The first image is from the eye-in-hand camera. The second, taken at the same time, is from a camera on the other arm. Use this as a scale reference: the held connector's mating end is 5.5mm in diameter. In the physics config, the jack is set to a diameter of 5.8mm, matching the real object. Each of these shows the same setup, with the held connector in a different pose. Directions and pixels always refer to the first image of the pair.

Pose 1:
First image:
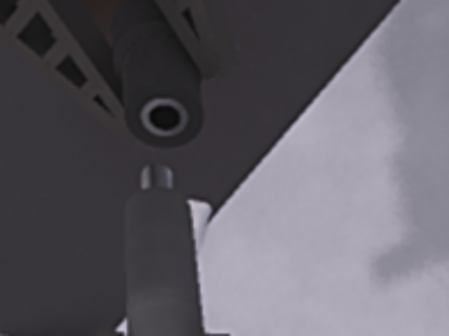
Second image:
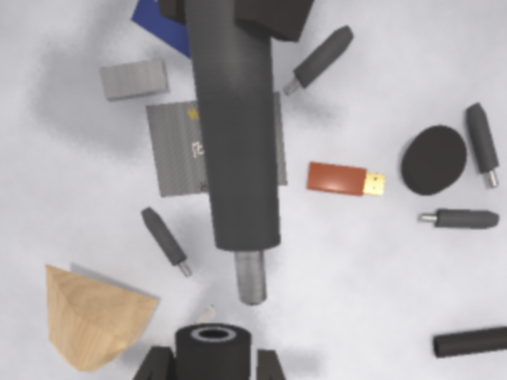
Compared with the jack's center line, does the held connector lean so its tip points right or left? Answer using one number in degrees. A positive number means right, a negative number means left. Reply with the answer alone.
0

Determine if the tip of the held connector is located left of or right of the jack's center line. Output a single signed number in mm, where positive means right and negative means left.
-2.3

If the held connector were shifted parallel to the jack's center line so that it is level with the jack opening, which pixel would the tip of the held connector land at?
(154, 151)

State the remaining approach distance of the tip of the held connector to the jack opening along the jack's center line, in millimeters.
5.5 mm

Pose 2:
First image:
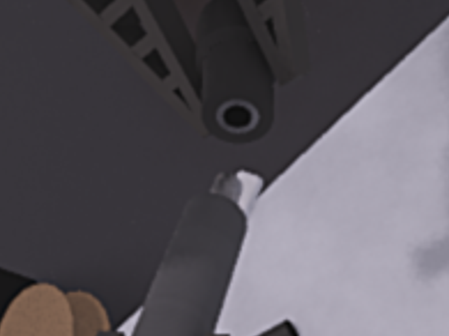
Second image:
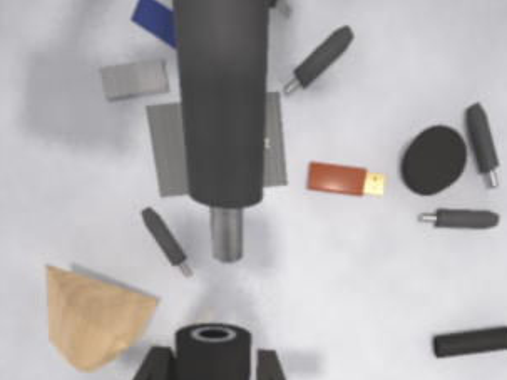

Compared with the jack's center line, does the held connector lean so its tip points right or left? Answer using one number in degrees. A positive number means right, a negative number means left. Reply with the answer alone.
12

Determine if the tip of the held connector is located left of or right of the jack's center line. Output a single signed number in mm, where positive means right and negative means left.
-1.3

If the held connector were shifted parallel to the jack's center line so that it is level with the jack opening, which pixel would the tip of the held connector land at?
(231, 125)

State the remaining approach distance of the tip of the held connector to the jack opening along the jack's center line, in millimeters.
13.8 mm

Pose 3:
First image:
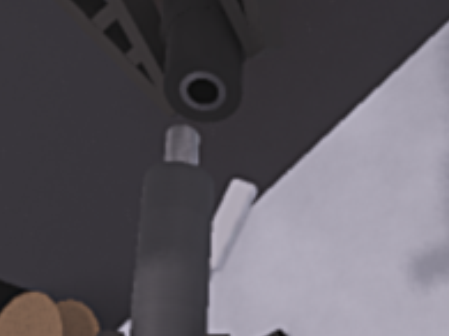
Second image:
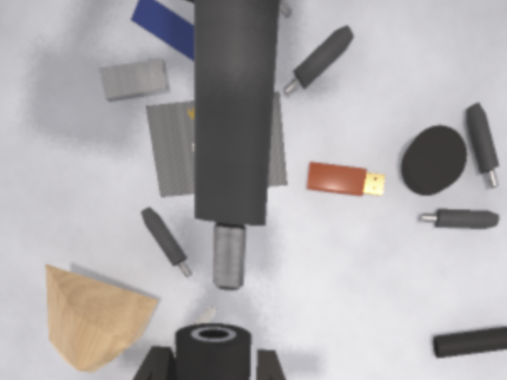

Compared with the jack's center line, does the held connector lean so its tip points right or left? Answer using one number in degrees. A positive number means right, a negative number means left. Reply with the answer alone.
0

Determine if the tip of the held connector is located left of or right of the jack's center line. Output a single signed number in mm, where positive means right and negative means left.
-3.0

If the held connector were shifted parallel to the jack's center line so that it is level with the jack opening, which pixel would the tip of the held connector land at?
(186, 94)

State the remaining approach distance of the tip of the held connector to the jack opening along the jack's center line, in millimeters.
9.1 mm
